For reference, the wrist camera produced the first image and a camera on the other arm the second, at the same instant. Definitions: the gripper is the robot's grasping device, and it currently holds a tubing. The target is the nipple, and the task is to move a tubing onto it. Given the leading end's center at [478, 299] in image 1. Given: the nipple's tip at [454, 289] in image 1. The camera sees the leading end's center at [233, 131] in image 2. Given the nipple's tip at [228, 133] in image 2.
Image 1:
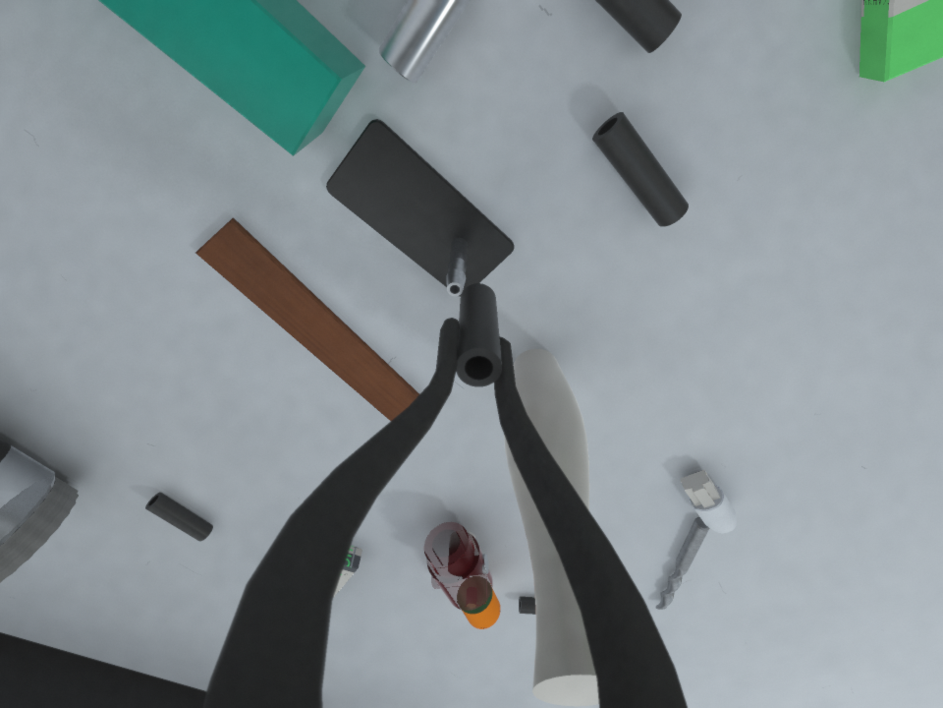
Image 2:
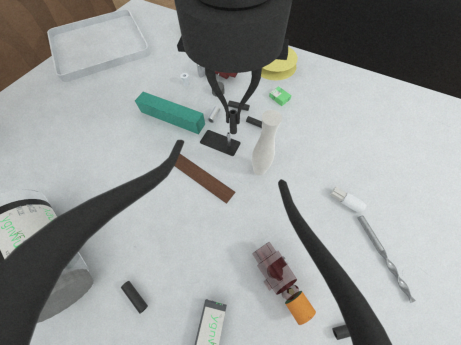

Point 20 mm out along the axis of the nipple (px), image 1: [450, 331]
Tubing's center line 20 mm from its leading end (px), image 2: [233, 120]
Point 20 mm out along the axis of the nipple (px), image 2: [228, 123]
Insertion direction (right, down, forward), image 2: [0.01, 0.44, 0.90]
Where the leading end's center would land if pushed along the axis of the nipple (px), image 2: [233, 133]
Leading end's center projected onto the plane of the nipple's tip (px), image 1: [478, 295]
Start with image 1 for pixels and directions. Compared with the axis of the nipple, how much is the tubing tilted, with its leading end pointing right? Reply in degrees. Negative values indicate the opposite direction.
-1
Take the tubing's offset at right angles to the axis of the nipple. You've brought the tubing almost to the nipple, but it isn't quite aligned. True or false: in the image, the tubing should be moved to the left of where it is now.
True
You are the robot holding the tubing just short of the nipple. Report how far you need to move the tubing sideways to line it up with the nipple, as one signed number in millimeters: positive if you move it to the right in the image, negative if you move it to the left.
-6.6 mm
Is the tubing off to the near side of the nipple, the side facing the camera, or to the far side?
far
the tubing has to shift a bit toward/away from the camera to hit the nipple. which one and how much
toward, 1.3 mm
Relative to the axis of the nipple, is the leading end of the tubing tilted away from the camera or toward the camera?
Away
